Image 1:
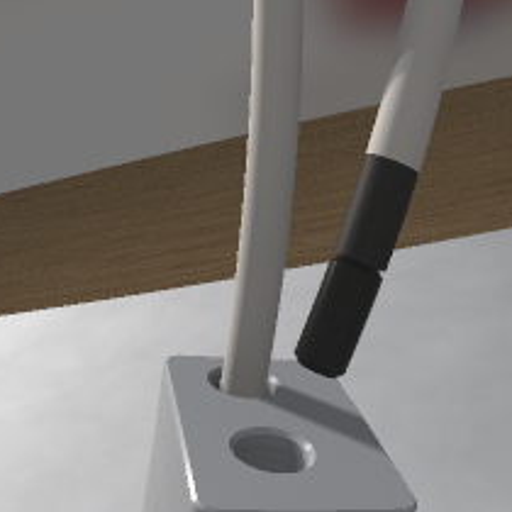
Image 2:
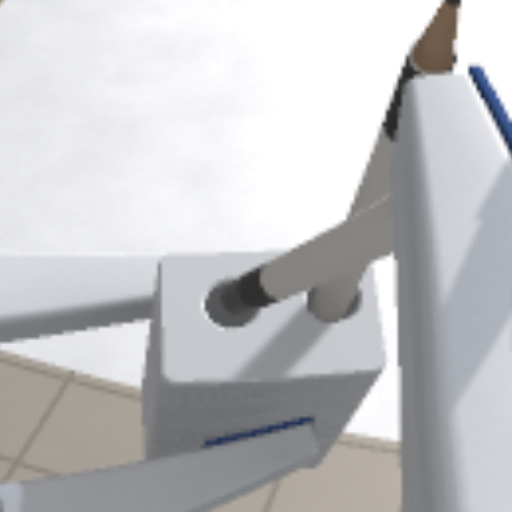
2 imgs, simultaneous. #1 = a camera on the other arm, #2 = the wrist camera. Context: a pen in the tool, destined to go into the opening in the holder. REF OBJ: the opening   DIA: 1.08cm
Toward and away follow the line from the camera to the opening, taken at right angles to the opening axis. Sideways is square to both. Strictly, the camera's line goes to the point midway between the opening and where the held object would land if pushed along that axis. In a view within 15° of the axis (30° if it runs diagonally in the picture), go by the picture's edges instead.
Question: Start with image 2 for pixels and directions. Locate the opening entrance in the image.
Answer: [231, 303]

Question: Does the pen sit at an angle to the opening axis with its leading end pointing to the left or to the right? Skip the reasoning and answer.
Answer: left

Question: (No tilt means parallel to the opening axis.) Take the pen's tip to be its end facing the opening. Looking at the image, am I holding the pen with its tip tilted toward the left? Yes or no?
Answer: Yes

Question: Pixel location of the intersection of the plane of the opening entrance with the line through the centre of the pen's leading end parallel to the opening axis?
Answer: [232, 320]

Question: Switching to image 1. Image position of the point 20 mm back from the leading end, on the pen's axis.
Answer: [373, 222]

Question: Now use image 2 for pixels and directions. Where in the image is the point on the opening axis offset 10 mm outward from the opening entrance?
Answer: [237, 284]

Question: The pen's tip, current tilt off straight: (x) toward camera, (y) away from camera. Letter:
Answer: y

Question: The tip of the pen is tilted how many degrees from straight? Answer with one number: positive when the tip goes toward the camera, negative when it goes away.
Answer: -14°

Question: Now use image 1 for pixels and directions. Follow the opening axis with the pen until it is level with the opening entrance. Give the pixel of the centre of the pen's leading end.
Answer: [298, 449]

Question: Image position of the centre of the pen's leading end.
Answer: [316, 369]

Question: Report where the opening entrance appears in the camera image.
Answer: [272, 448]

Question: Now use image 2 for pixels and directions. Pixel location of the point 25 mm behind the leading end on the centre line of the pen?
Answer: [276, 280]

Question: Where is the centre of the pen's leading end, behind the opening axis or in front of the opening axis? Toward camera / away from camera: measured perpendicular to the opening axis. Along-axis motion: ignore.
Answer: in front

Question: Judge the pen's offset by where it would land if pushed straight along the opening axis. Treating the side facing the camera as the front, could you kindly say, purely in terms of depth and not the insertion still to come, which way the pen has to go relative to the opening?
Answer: Toward the back

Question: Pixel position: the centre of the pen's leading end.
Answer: [238, 297]

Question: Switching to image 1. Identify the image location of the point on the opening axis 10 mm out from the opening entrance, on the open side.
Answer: [286, 381]

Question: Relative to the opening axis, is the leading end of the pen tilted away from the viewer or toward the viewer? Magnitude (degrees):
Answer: toward, 14°

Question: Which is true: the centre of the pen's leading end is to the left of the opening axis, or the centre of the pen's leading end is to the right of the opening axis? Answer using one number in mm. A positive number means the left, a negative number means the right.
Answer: -4

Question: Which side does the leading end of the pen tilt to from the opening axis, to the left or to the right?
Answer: left
